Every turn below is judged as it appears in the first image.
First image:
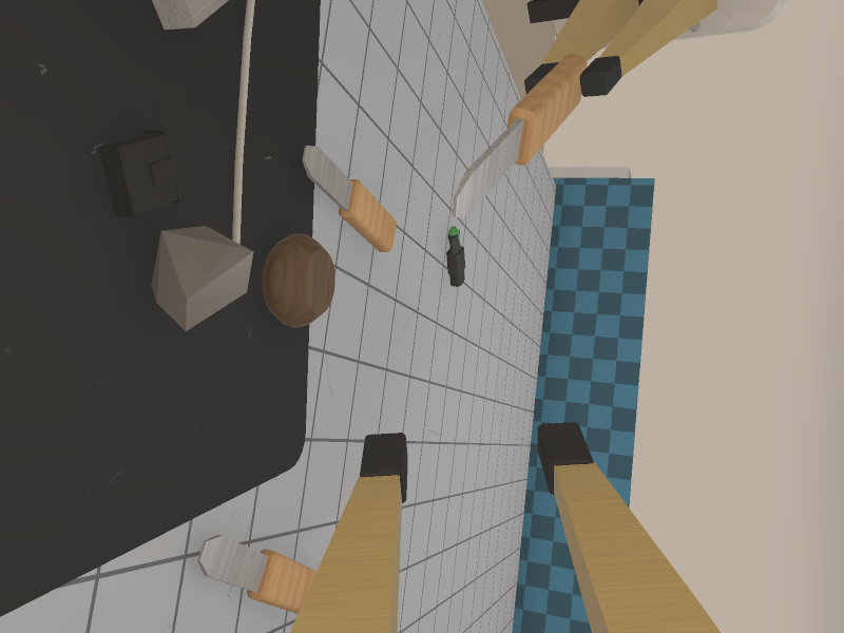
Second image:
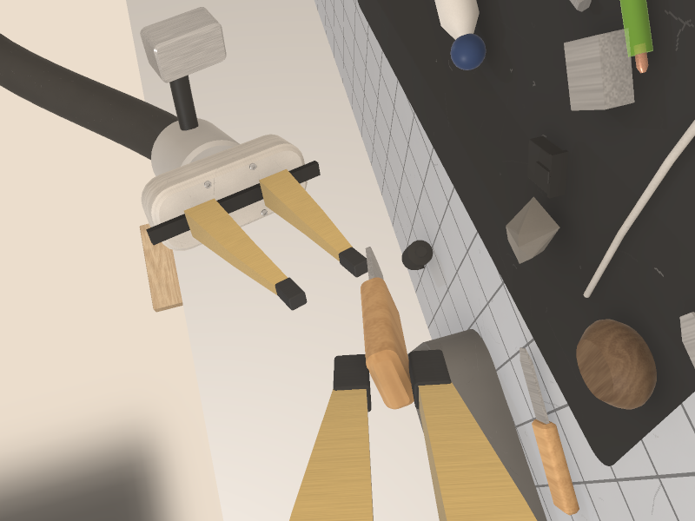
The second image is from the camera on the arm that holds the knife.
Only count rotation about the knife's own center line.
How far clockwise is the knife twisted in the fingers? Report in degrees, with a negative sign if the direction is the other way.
20
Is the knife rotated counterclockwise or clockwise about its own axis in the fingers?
Clockwise
